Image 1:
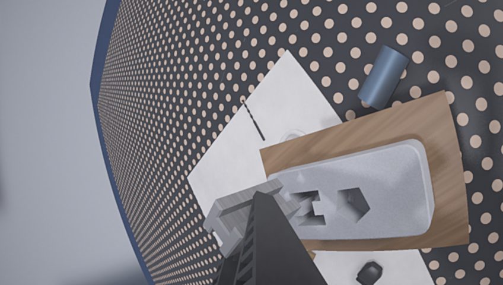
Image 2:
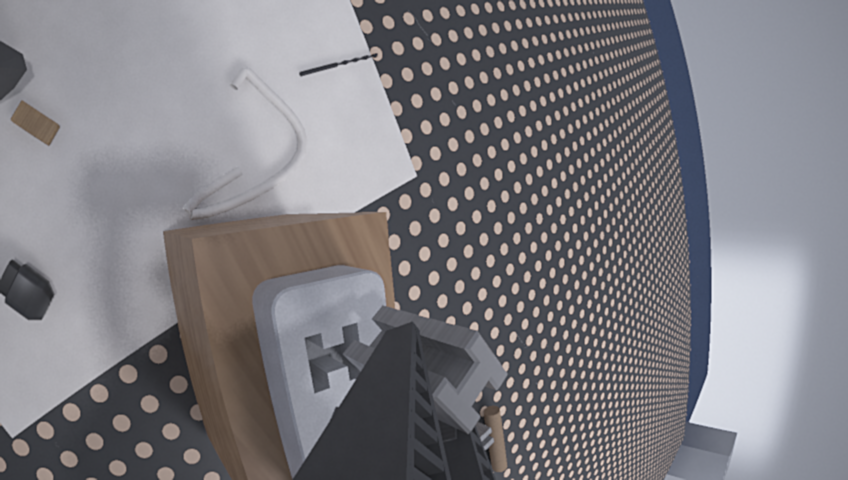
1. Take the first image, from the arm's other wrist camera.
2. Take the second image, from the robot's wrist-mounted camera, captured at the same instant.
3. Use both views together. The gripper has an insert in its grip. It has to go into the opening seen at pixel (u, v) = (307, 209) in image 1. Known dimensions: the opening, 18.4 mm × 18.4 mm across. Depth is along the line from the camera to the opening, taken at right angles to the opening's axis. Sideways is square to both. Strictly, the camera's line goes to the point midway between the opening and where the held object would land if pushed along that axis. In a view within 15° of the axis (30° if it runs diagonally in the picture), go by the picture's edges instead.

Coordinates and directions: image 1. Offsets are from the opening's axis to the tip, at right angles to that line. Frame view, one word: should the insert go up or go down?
down
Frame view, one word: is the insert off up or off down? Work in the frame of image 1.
up
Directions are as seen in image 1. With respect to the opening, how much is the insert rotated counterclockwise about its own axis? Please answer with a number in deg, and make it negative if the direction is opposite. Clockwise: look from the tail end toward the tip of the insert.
35
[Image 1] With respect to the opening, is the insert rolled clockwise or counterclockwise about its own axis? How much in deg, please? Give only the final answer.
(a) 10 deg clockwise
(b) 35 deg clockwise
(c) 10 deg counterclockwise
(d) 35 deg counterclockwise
d
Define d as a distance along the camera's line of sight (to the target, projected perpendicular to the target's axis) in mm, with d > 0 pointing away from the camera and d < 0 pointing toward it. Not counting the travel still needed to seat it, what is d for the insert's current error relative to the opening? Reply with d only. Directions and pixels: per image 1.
2
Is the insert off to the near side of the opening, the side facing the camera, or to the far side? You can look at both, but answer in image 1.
far
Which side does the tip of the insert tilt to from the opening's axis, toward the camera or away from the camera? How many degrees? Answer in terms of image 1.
0 deg
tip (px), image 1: (280, 203)
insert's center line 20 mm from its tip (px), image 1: (251, 217)
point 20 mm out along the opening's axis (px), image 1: (282, 223)
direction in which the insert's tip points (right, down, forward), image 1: [0.71, -0.13, 0.69]
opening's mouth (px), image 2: (335, 357)
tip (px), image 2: (379, 347)
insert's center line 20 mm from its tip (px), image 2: (425, 366)
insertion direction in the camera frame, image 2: [-0.65, -0.04, 0.75]
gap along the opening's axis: 13 mm
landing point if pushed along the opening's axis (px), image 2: (355, 337)
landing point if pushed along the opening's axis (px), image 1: (296, 195)
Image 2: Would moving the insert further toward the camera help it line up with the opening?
Yes
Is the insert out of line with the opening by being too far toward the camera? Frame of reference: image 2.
No
